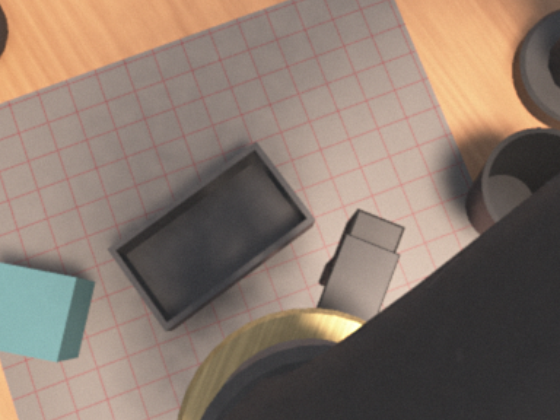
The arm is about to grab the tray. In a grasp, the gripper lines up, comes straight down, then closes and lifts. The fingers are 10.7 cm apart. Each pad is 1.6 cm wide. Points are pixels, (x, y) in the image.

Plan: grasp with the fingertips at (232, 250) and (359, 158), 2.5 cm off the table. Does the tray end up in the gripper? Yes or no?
Yes
